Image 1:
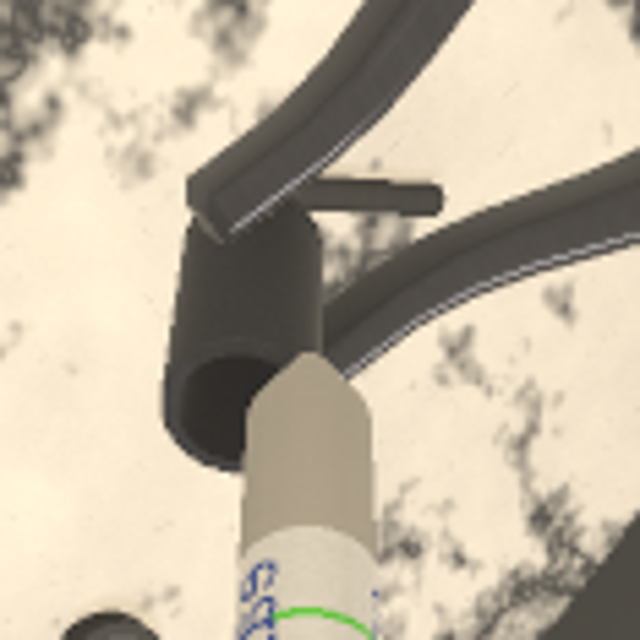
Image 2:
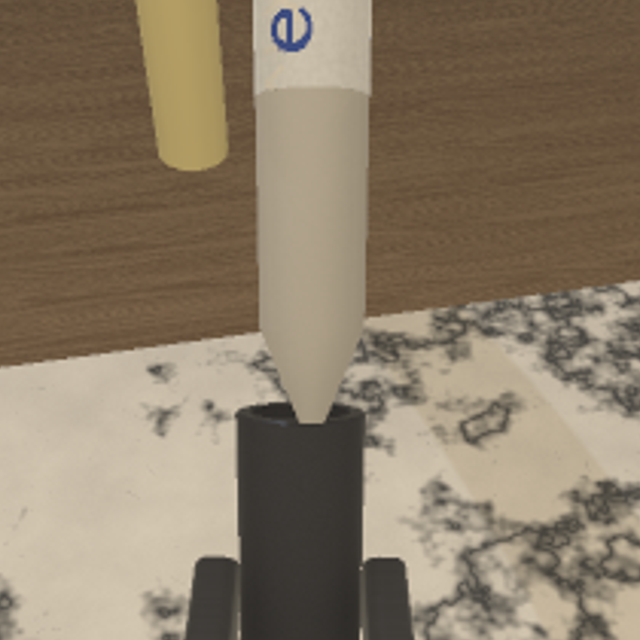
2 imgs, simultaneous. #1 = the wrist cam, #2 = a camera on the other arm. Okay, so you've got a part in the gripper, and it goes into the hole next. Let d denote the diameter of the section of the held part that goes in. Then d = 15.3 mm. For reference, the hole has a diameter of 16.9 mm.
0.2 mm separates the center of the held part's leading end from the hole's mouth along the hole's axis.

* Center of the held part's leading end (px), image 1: [309, 364]
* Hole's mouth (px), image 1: [240, 410]
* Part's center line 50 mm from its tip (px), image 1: [307, 621]
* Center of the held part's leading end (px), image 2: [311, 421]
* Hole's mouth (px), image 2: [300, 411]
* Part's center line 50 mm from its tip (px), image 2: [312, 42]
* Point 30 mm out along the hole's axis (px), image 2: [300, 214]
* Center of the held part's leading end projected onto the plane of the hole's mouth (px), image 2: [311, 423]
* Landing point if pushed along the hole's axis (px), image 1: [309, 364]
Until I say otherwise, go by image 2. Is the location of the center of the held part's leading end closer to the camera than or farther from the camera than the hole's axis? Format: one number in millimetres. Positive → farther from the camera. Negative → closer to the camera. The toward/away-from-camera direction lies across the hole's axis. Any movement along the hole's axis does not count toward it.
-11.4
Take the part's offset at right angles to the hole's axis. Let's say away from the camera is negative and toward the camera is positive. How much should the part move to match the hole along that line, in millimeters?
-11.4 mm
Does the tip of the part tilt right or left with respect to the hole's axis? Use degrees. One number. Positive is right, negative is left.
0
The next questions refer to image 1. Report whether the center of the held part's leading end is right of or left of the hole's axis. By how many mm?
Right, 8.7 mm
